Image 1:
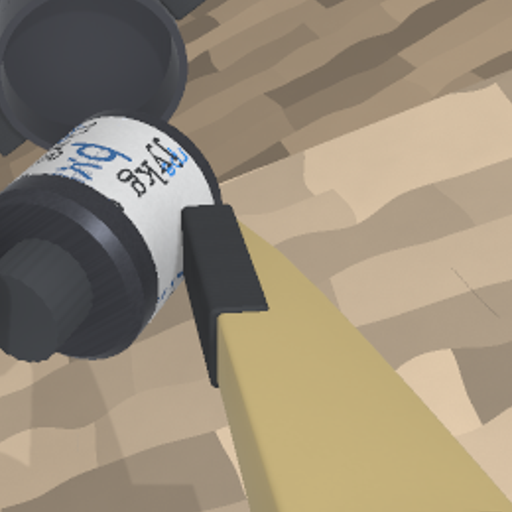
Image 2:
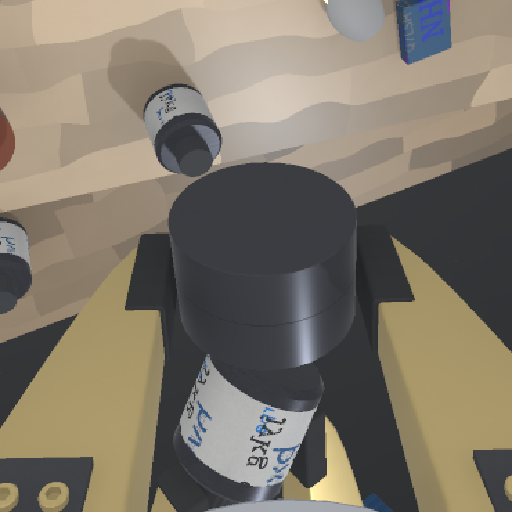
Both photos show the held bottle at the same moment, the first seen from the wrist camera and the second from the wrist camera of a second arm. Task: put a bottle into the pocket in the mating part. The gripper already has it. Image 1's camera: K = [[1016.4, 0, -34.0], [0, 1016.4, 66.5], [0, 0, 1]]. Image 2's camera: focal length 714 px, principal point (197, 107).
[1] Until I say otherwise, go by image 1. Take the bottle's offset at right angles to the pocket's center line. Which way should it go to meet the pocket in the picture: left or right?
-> Left
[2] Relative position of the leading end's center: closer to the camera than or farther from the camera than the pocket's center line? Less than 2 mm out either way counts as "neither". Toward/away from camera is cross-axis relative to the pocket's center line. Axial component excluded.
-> Farther
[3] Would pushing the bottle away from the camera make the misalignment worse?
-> Yes
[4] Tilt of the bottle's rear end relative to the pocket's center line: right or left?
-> Left
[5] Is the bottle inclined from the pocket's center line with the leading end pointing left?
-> No
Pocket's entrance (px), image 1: (89, 73)
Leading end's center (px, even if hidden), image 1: (144, 183)
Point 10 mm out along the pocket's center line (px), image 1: (92, 91)
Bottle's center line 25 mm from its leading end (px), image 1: (85, 244)
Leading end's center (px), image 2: (271, 356)
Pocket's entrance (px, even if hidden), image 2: (266, 301)
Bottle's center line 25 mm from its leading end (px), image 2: (240, 427)
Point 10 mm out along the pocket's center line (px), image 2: (267, 329)
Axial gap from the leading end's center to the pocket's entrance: 35 mm
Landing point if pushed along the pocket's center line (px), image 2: (266, 267)
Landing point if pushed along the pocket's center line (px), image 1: (128, 109)
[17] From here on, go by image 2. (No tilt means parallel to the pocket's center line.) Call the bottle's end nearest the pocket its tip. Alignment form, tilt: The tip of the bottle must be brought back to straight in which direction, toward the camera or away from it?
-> The tip must be brought back 22° toward the camera.
